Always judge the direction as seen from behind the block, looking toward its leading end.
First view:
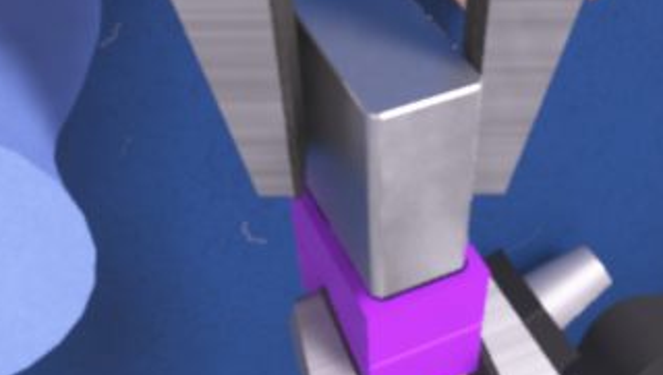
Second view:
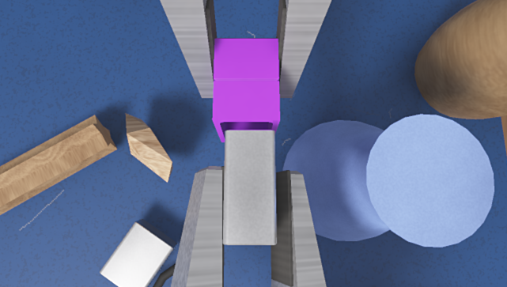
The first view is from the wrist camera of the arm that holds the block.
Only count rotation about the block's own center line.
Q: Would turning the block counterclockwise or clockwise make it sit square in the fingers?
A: Clockwise
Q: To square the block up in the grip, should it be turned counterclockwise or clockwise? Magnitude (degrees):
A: Clockwise, 25°
